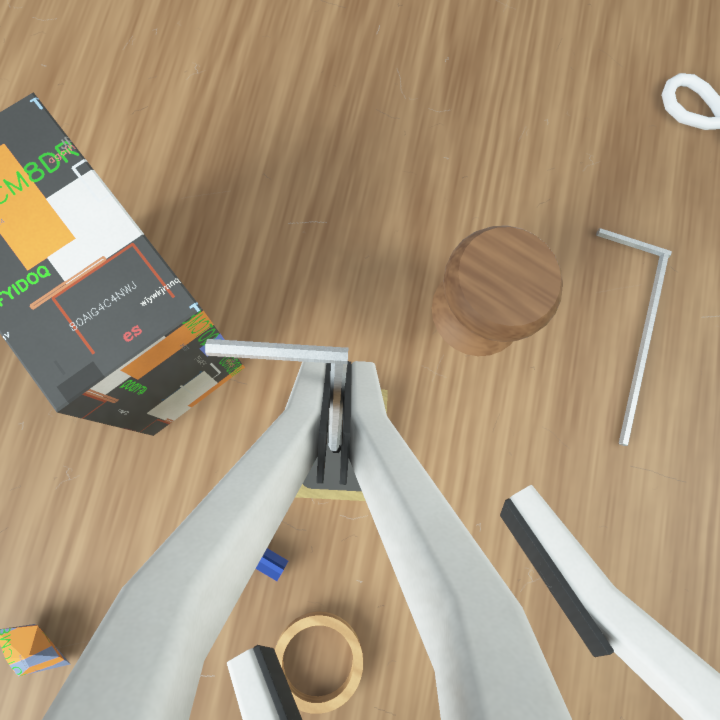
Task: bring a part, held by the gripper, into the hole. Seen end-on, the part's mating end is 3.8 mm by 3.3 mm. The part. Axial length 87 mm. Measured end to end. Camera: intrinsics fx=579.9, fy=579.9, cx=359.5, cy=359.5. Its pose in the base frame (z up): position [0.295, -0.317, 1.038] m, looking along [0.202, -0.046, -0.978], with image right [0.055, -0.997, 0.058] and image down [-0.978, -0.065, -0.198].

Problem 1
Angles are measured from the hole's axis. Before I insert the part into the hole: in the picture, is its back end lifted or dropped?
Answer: Lifted
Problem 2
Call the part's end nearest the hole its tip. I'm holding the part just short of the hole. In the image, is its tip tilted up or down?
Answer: Down
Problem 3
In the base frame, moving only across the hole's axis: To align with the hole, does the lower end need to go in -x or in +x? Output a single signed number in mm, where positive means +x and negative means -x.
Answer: -0.3
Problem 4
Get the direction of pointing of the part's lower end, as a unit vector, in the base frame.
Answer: [-0.19, -0.01, -0.98]
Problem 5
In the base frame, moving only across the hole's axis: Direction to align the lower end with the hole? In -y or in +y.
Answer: -y
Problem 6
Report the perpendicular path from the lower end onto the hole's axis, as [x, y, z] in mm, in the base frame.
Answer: [-0.3, -1.0, 0.0]
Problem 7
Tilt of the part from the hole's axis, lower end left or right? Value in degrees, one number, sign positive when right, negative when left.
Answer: 0
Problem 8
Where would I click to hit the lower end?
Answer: [333, 446]
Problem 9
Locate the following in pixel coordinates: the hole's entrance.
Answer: [336, 448]
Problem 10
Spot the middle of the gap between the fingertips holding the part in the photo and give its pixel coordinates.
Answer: [337, 382]
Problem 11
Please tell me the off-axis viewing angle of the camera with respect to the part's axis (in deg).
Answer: 14
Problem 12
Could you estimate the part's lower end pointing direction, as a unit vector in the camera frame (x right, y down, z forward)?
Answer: [-0.06, 0.38, 0.92]
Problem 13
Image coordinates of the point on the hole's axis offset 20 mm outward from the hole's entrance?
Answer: [337, 445]
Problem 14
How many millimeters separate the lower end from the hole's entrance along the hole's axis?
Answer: Hard to tell from nearly end-on: probably 0 to 16 mm. A side view would settle it.
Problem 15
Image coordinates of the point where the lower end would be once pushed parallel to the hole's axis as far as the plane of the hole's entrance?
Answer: [333, 447]
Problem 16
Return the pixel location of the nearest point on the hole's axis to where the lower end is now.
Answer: [336, 447]
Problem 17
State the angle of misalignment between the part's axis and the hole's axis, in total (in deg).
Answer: 11
